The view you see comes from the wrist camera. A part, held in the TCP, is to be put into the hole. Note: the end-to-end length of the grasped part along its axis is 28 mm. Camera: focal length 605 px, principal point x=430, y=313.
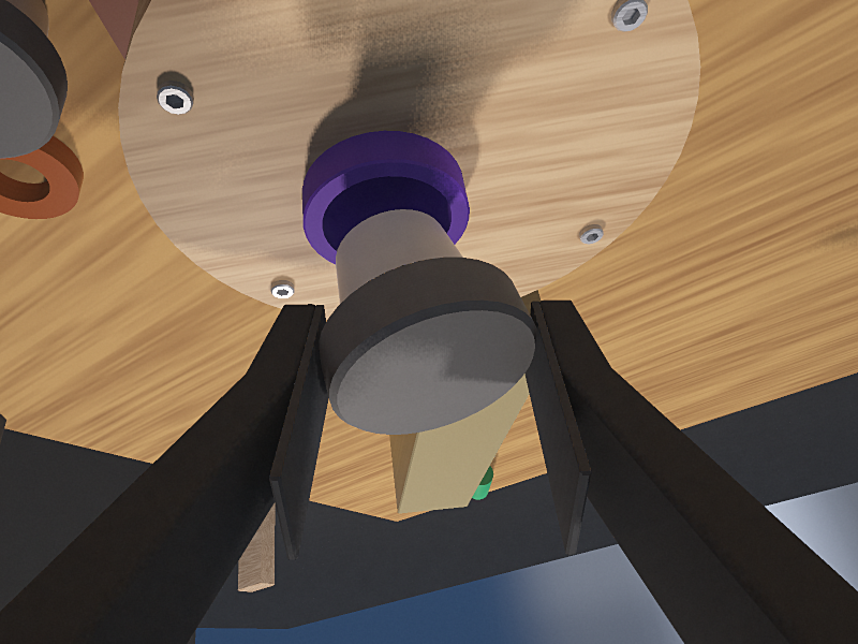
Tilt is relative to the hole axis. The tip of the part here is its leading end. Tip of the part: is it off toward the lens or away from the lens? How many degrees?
Away from the lens, 5°
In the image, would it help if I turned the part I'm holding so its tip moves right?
Yes
